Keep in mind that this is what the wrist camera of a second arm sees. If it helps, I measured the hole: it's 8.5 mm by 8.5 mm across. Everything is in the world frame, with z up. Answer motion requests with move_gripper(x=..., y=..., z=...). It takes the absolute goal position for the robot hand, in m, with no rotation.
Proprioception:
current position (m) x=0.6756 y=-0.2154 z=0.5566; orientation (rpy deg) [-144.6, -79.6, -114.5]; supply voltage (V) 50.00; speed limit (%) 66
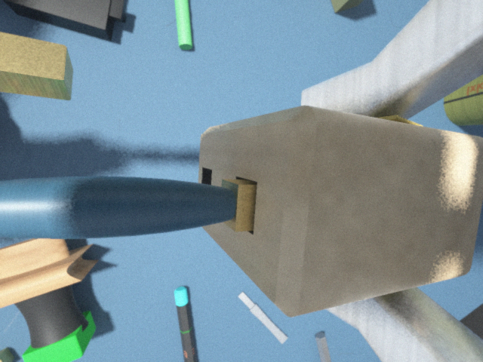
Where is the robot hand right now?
x=0.6756 y=-0.2154 z=0.5566
